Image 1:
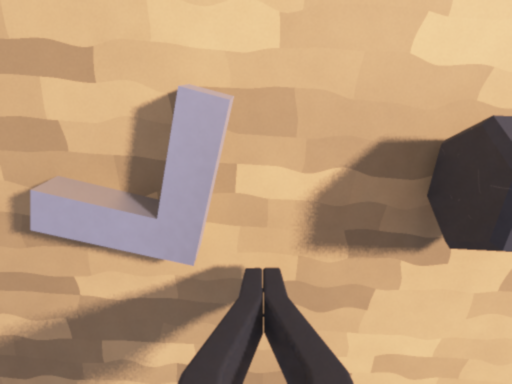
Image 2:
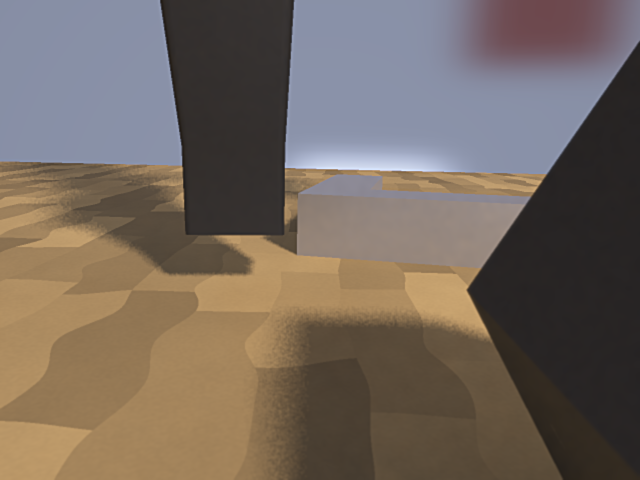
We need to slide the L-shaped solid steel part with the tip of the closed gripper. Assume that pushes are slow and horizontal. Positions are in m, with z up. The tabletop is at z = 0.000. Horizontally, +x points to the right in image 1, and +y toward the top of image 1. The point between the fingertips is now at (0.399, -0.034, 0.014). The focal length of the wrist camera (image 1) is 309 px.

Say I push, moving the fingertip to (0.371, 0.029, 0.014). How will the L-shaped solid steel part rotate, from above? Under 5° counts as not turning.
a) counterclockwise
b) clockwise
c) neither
a
